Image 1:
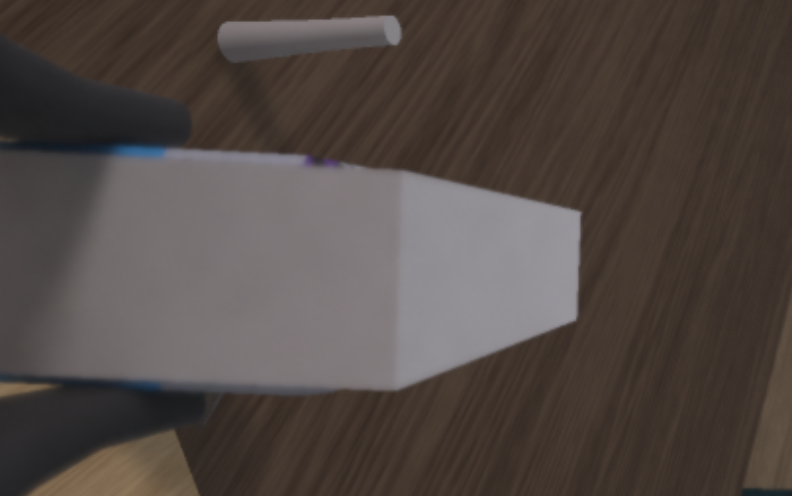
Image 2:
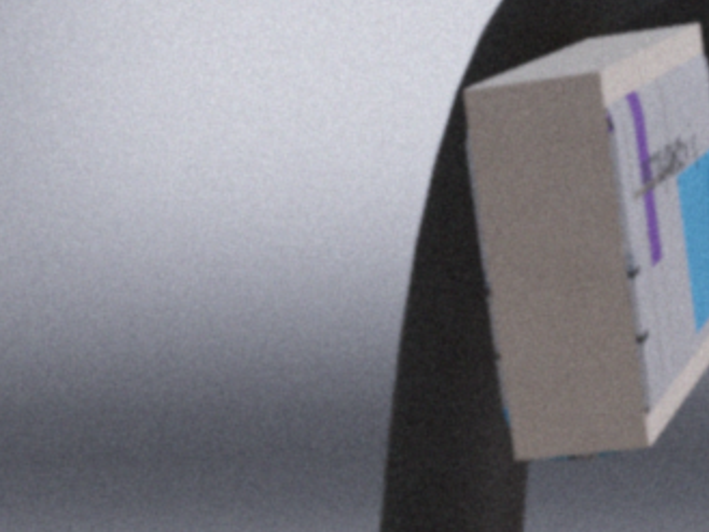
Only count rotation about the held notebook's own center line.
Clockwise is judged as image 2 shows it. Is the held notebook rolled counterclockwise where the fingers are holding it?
yes
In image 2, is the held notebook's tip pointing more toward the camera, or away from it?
toward
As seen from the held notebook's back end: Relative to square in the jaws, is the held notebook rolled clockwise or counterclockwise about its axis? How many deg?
clockwise, 4°
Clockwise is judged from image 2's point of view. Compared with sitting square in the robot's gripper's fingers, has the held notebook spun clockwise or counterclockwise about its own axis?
counterclockwise
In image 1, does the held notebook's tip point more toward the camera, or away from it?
away
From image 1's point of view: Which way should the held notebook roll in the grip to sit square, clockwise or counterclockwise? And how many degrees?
counterclockwise, 4°
